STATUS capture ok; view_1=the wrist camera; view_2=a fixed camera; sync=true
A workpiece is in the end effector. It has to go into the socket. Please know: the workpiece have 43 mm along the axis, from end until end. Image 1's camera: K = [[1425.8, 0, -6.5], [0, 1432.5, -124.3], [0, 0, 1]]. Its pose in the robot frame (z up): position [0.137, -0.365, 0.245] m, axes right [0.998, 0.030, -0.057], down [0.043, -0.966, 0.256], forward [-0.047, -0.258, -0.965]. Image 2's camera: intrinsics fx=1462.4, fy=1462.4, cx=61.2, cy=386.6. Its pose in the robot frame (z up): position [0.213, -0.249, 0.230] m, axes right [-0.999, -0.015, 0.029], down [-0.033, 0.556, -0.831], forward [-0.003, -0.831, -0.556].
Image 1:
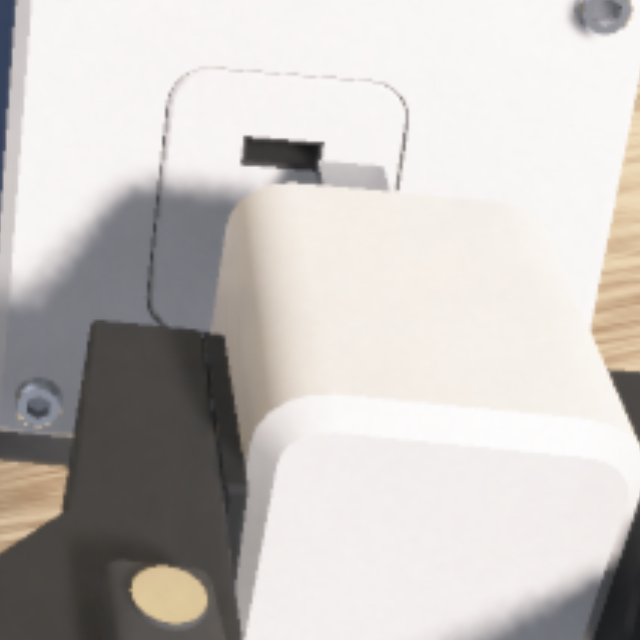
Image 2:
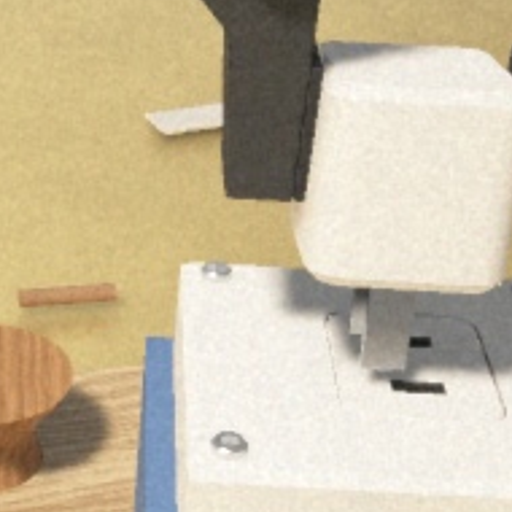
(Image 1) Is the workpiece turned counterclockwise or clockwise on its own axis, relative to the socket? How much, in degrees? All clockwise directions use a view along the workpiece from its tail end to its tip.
0°

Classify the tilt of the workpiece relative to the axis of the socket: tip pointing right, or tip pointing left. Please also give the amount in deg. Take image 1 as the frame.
4° right

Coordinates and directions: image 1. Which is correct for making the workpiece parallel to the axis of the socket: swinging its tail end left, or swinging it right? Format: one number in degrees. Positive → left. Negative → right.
-4
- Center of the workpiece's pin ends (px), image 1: [338, 220]
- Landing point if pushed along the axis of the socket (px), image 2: [372, 364]
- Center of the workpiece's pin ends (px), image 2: [374, 351]
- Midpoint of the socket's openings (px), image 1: [274, 211]
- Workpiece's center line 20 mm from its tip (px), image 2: [393, 223]
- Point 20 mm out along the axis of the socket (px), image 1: [305, 321]
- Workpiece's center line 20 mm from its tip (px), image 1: [372, 365]

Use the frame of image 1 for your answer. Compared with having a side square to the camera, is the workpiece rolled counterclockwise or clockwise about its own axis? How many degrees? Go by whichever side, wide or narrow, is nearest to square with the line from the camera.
19° clockwise
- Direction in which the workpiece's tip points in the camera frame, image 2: [-0.05, 0.91, 0.41]
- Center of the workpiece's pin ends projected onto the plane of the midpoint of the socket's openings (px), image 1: [334, 209]
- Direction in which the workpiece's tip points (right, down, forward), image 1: [0.08, -0.41, 0.91]

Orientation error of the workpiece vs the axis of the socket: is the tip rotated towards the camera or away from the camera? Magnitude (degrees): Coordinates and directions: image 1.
8° towards
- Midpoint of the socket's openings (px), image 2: [411, 363]
